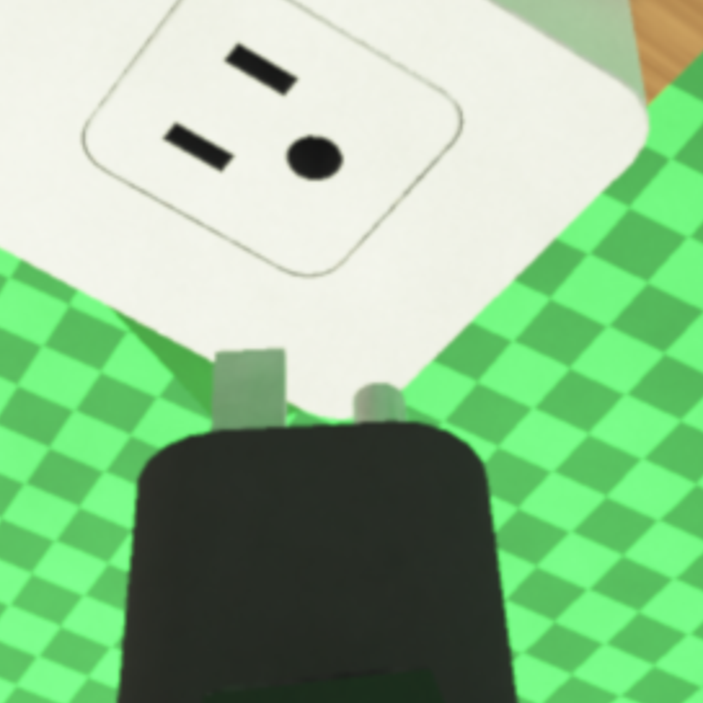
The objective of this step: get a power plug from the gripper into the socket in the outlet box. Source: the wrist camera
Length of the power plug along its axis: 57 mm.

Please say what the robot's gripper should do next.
Tilt the power plug's rear end 5° left, pivoting on its tip. Turn it 38° clockwise, as seen from its rear end. Shift the power plug 7.5 mm left and 2.3 mm toward the camera. Then guide it straight in.
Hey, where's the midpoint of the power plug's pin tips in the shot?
(313, 400)
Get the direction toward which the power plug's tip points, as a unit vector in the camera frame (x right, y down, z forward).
[0.01, -0.54, 0.84]
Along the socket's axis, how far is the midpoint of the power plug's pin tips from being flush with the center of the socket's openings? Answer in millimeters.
36.5 mm
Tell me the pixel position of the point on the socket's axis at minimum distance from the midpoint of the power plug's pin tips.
(233, 372)
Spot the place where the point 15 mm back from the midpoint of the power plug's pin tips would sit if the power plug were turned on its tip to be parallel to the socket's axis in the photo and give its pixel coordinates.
(301, 531)
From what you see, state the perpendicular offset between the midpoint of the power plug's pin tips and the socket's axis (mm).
7.8
